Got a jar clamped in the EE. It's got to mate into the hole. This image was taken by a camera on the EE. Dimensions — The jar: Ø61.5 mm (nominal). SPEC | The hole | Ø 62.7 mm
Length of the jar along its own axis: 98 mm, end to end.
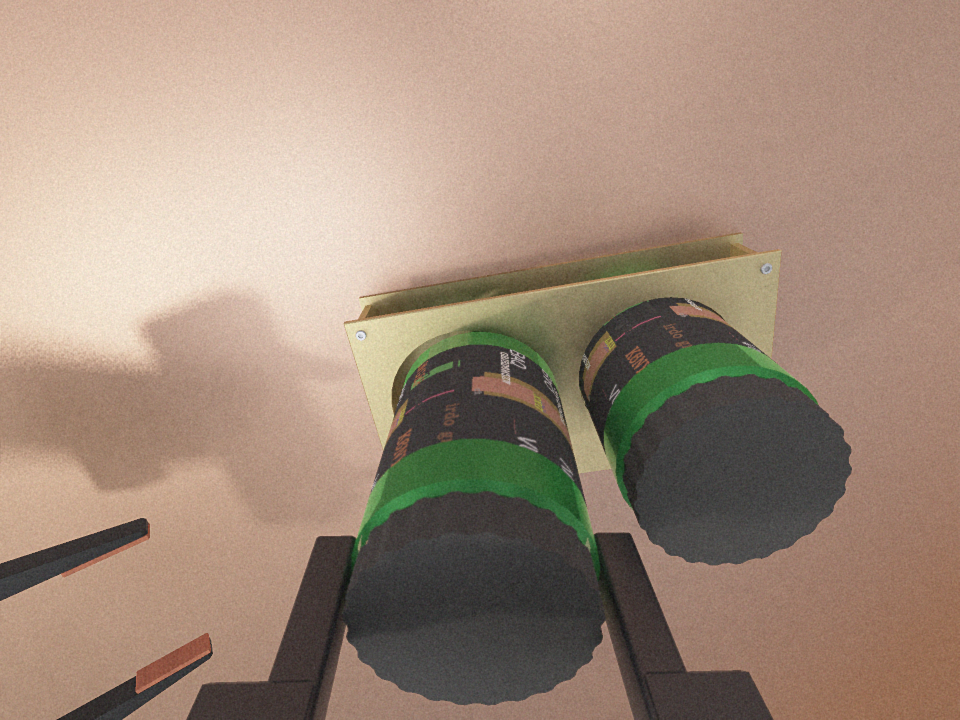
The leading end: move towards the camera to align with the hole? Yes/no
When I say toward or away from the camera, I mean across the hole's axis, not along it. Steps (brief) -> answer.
Leading end at (480, 401), hole at (468, 401)
Gap along the axis ≈ 4.0 mm
Pushed straight in, it lands at (480, 396)
Its miss has a component of 5.6 px towards the camera
Scale that way ≈ 2.14 px/mm
Offset = 5.6 / 2.14 = 2.6 mm
So: no

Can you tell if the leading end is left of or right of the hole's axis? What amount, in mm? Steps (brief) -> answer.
Leading end at (480, 401), hole at (468, 401)
Gap along the axis ≈ 4.0 mm
Pushed straight in, it lands at (480, 396)
Its miss has a component of 11.5 px right
Scale that way ≈ 2.47 px/mm
Offset = 11.5 / 2.47 = 4.7 mm
So: right, 4.7 mm

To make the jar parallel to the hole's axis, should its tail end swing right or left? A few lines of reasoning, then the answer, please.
Leading end at (480, 401)
50 mm back along its center line: (477, 485)
If it were straight, that would be at (482, 484)
The difference has a component of 5.2 px left
At about 3.25 px/mm, that's 5.2 / 3.25 = 1.6 mm
Its tail end leans asin(1.6 / 50) = 2° that way, so its leading end points right
So: right
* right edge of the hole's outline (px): (545, 400)
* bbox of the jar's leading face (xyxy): [408, 334, 552, 459]
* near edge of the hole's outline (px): (467, 330)
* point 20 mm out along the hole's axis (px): (468, 429)
